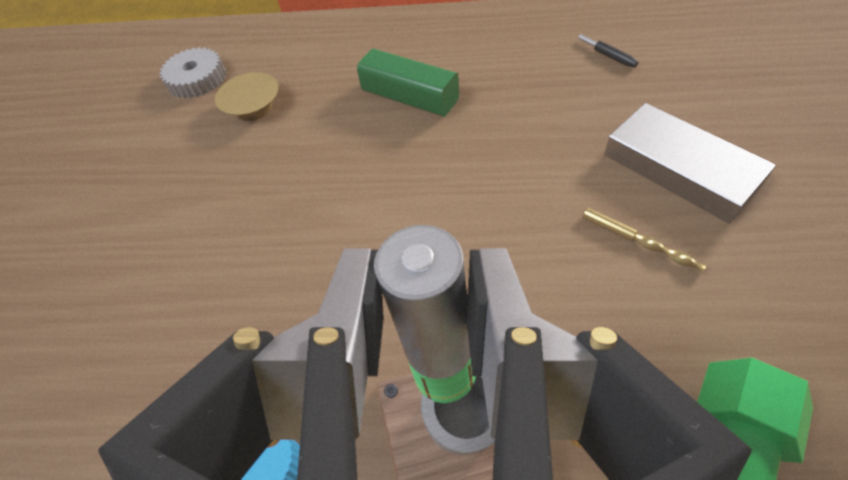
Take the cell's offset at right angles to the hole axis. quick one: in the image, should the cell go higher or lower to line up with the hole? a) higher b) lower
b

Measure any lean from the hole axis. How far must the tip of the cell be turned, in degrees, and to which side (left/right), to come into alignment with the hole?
5.3 degrees, left

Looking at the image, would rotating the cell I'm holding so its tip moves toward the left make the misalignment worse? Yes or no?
No

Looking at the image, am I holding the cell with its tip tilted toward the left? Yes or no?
No

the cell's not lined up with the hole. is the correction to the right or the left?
to the right

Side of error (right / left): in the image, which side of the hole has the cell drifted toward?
Left

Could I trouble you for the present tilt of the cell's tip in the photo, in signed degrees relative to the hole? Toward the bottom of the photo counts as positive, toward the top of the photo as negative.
+12.6°

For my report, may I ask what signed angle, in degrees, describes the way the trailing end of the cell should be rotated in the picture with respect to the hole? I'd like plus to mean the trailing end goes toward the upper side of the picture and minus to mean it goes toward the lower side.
-12.6°

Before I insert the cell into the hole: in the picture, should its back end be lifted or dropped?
Dropped
